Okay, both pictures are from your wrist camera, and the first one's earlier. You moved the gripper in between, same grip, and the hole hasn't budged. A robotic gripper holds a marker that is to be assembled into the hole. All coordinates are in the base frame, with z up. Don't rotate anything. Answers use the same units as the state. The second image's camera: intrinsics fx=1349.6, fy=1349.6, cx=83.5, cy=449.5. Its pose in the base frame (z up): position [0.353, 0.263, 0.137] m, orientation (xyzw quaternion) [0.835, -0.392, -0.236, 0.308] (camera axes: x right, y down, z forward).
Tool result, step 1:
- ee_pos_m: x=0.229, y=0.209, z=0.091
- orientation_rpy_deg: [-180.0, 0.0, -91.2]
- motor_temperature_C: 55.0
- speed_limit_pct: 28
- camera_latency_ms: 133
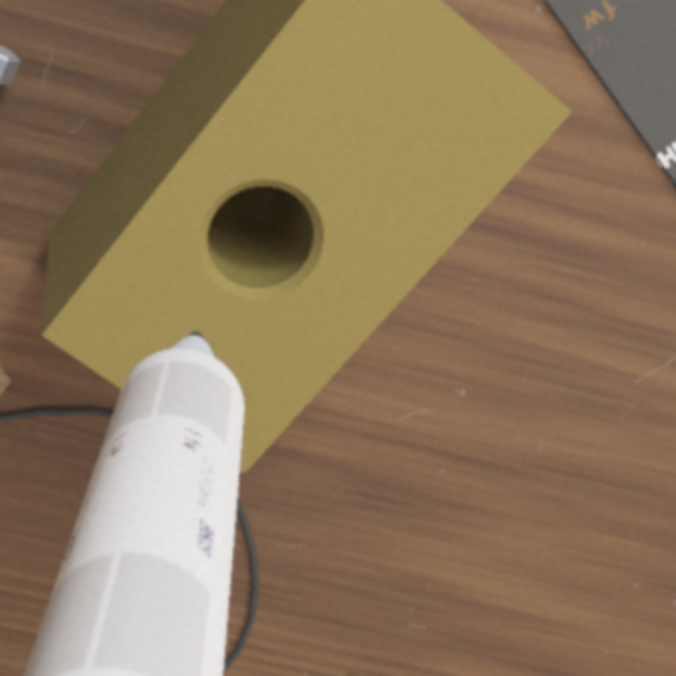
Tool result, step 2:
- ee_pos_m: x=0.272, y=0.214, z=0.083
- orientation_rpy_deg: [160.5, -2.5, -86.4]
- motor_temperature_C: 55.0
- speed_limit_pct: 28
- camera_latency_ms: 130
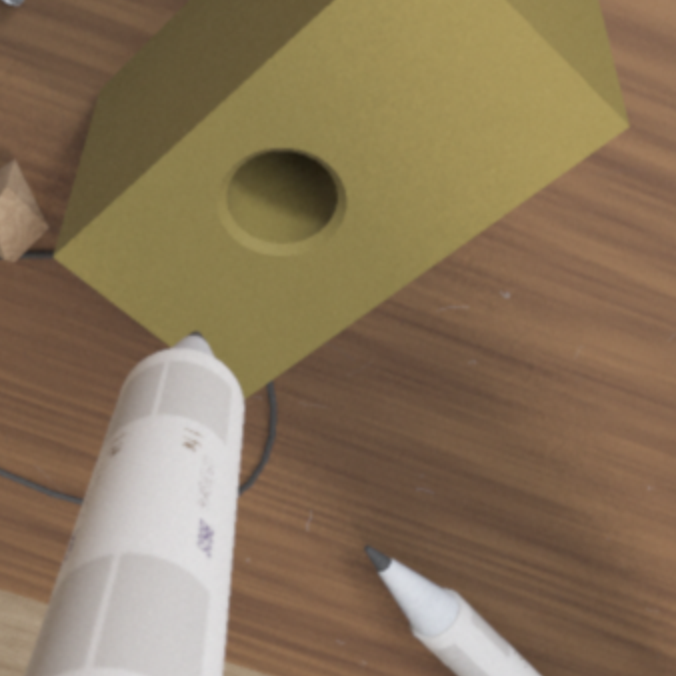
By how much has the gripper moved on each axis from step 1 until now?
x=0.043, y=0.005, z=-0.008

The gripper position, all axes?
x=0.272, y=0.214, z=0.083

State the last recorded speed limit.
28%

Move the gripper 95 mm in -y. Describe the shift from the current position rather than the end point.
x=0.000, y=-0.095, z=0.000
